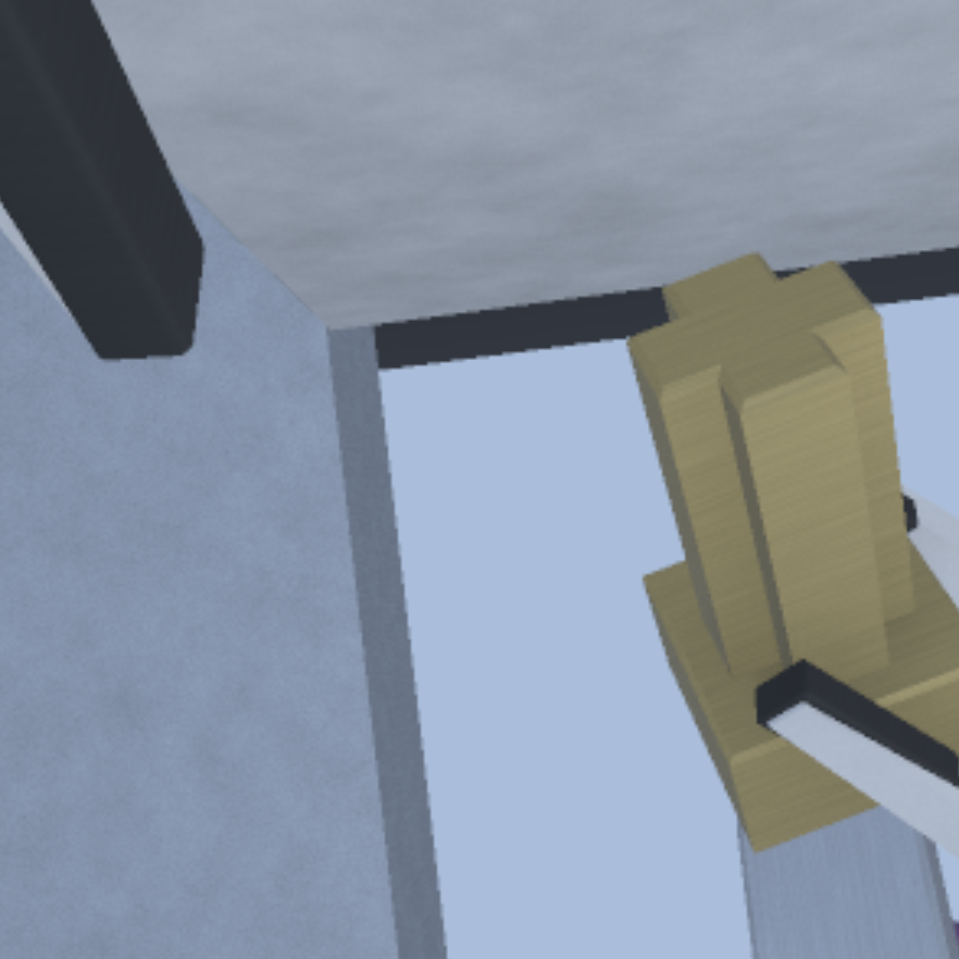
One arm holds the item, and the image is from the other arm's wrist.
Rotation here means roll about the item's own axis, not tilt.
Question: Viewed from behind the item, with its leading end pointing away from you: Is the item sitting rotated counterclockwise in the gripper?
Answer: no
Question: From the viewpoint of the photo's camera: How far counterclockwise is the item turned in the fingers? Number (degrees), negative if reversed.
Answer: 19
